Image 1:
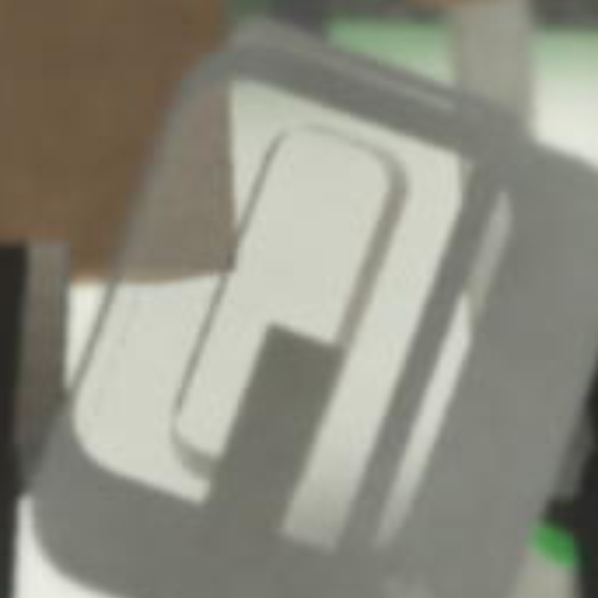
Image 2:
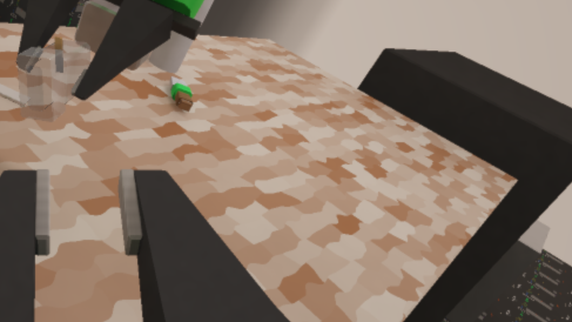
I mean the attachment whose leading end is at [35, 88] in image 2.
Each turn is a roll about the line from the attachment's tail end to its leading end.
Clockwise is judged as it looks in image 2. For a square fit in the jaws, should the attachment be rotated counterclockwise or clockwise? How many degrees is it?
20° clockwise
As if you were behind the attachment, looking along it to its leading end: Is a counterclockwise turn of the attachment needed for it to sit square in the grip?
yes
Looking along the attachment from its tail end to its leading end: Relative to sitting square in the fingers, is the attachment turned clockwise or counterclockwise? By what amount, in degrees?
20° clockwise
